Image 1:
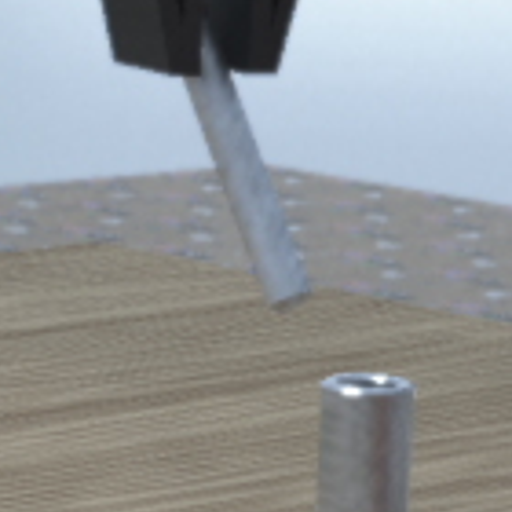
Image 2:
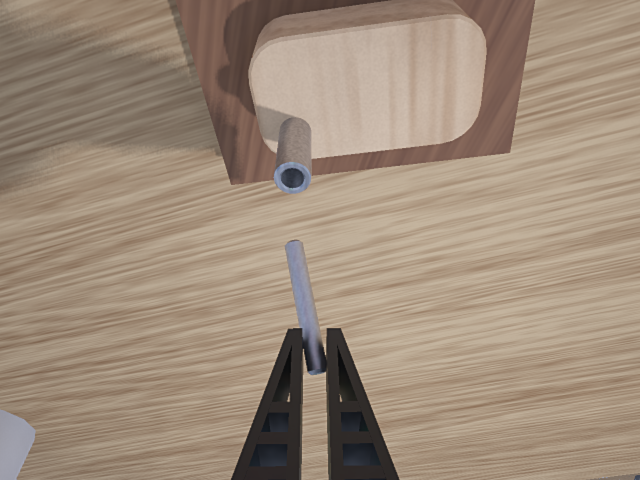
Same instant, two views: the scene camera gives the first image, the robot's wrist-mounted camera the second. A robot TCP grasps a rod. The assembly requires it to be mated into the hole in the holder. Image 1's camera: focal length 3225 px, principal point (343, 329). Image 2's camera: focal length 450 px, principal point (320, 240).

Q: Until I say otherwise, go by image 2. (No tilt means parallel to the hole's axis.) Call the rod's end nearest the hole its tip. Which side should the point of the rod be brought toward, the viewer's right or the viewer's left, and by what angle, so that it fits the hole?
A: The viewer's right, 13°
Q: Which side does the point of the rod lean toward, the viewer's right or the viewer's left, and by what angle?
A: The viewer's left, 13°
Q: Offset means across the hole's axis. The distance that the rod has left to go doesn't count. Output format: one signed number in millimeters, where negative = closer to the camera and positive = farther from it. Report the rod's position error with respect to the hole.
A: 17
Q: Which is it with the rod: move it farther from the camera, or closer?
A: Move it closer to the camera, 17 mm.
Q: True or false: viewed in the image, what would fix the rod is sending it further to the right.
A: False
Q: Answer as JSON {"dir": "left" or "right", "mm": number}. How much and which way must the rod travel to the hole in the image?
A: {"dir": "left", "mm": 1}
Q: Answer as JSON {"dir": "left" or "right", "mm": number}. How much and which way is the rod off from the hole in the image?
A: {"dir": "right", "mm": 1}
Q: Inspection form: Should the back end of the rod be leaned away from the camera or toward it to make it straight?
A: The back end should be leaned 26° toward the camera.
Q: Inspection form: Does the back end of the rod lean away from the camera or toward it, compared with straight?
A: The back end leans 26° away from the camera.
